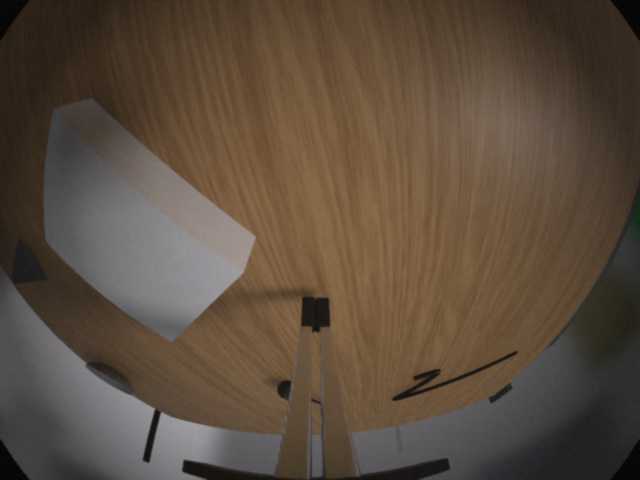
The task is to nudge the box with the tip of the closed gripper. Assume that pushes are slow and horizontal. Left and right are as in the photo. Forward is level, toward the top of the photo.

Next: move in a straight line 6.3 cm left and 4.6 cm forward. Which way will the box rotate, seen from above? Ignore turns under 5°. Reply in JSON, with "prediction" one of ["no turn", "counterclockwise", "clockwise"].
{"prediction": "counterclockwise"}

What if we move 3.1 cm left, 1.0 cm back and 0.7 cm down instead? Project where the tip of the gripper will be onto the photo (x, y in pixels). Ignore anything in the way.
(269, 302)
